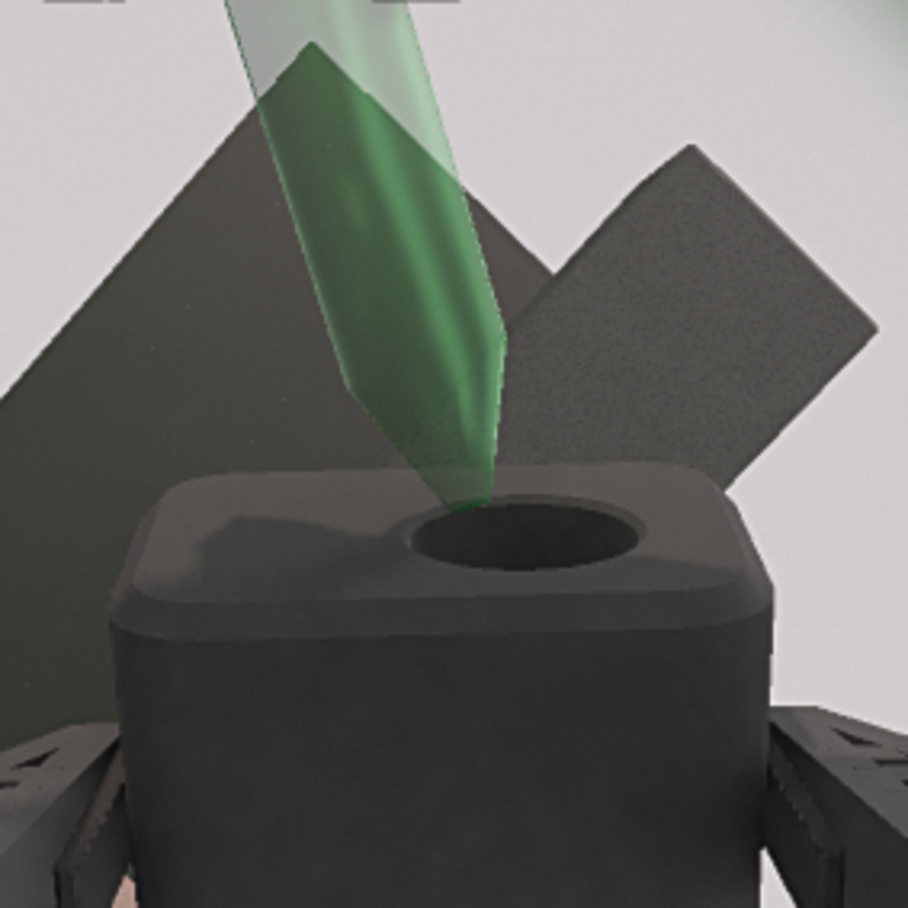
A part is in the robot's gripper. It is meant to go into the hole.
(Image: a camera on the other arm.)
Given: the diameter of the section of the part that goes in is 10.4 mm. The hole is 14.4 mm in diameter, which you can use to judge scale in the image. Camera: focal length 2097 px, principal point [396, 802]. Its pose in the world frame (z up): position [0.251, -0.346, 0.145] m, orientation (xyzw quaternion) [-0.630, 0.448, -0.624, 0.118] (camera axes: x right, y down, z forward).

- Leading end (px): [470, 506]
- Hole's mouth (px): [523, 530]
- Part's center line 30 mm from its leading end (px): [322, 26]
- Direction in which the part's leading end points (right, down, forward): [0.30, 0.92, 0.23]
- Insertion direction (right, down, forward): [0.03, 0.90, 0.43]
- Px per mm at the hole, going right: 16.0
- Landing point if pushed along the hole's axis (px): [470, 525]
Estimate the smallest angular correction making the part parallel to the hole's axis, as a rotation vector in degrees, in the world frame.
[14, -10, 10]
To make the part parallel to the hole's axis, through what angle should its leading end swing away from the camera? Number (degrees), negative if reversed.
11
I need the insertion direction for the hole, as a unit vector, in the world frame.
[0.00, -0.71, -0.70]
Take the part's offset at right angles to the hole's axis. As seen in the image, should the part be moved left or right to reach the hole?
Right
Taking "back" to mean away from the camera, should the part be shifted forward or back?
forward
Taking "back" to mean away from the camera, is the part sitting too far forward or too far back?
too far back
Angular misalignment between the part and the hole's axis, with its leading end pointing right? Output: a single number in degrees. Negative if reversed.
16
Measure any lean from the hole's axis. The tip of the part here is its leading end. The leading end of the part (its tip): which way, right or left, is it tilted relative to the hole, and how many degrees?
Right, 16°
